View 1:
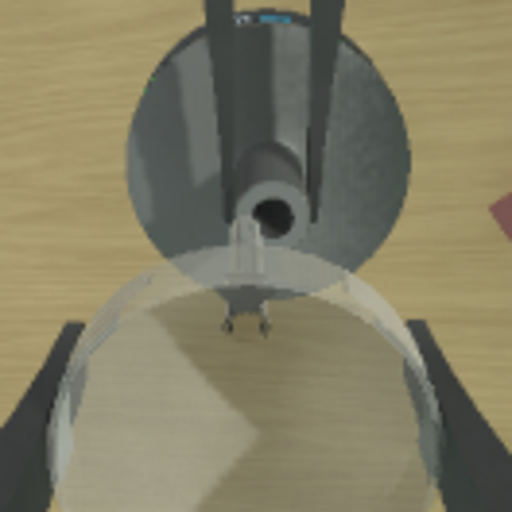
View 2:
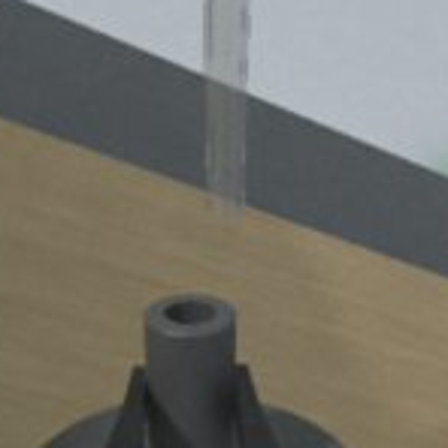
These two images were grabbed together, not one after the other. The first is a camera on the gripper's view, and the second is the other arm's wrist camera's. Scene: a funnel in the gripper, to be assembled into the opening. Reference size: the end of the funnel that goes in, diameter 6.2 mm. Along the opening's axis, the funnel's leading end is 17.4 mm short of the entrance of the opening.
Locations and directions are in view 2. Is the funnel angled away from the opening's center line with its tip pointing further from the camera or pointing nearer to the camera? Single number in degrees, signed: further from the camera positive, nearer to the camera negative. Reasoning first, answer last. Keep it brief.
If it were straight, the funnel would be seen about 70° from end-on
It's seen about 70° from end-on
Its back end leans 70 - 70 = 0°
Final answer: 0

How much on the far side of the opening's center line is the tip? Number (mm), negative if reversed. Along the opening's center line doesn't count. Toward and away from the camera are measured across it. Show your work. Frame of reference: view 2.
View 2: tip at [225, 212], opening at [190, 312]
View 1: tip at [245, 229], opening at [272, 218]
Let g be the gap along the axis, d the offset away from view 2's camera, and s the offset to the right in view 2
s ≈ 5.2 mm
In view 2 it looks 14.0 mm out along the axis: 0.9 g + 0.44 d - 0.01 s = 14.0
In view 1 it looks 1.5 mm out along the axis: 0.31 g + 0.94 d - 0.1 s = 1.5
Solving: g = 17.4 mm, d = -3.6 mm
Final answer: -3.6
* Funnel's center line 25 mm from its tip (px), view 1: [246, 281]
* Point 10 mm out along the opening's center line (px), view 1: [274, 235]
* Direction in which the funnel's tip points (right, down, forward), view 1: [-0.04, -0.42, 0.91]
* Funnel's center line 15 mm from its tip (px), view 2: [226, 103]
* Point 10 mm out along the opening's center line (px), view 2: [189, 252]
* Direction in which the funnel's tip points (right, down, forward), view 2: [-0.01, 0.86, 0.51]
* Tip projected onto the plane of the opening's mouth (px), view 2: [223, 323]
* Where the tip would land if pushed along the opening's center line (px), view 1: [245, 199]
